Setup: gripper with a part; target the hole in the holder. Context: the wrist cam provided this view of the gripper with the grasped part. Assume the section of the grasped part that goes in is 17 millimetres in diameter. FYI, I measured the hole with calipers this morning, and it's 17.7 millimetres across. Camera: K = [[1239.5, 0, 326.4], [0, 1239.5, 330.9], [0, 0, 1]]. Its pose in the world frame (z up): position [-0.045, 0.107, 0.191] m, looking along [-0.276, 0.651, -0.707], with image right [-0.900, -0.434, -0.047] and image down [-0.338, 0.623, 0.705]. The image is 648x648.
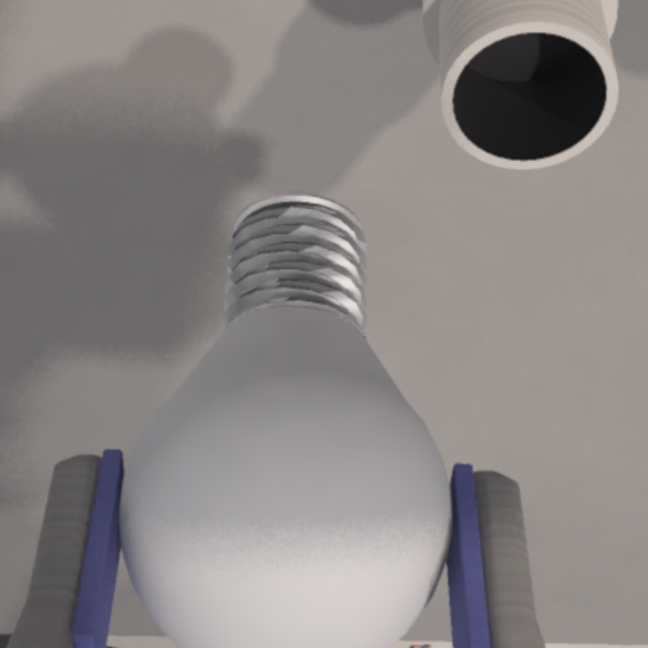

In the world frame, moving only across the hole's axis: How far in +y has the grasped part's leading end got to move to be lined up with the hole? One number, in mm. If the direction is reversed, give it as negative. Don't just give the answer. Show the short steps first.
Move right ≈ 27.4 mm, along [-0.88, -0.48, 0.00]
Move away from the camera ≈ -15.6 mm, along [-0.48, 0.88, 0.00]
y: 27.4 × -0.48 + -15.6 × 0.88 = -26.9 mm
Answer: -26.9
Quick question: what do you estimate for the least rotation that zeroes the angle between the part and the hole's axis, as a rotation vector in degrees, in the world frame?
[9, 6, 0]
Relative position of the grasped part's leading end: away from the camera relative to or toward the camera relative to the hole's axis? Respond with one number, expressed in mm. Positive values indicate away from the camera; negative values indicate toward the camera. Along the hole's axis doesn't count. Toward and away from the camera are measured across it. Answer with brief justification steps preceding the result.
Leading end at (298,233), hole at (529,99)
Gap along the axis ≈ 5.2 mm
Pushed straight in, it lands at (301,206)
Its miss has a component of 104.4 px away from the camera
Scale that way ≈ 6.71 px/mm
Offset = 104.4 / 6.71 = 15.6 mm
Answer: +15.6
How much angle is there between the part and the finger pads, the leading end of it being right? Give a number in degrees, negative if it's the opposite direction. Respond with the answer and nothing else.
0
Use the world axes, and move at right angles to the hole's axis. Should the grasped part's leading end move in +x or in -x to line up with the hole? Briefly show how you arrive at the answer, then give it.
Move right ≈ 27.4 mm, along [-0.88, -0.48, 0.00]
Move away from the camera ≈ -15.6 mm, along [-0.48, 0.88, 0.00]
x: 27.4 × -0.88 + -15.6 × -0.48 = -16.6 mm
Answer: -x
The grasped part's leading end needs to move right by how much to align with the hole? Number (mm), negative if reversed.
+27.4
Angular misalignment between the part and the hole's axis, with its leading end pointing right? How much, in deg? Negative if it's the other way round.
-1
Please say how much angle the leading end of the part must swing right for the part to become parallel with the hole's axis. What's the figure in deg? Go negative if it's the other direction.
+1
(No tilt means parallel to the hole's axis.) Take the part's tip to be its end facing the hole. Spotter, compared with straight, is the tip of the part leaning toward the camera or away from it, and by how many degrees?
Toward the camera, 11°
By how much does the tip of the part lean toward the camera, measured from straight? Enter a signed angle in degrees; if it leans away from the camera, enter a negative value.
11°
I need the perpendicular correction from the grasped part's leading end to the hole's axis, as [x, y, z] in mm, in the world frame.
[-16.7, -26.7, 0.0]
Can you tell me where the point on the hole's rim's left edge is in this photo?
(452,100)
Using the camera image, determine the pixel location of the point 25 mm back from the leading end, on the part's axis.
(290,409)
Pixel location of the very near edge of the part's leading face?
(293,192)
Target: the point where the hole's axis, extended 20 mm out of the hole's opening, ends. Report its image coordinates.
(542,209)
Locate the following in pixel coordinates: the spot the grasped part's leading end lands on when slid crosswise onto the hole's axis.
(532,125)
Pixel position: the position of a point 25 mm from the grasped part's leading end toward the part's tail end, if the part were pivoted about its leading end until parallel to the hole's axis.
(283,382)
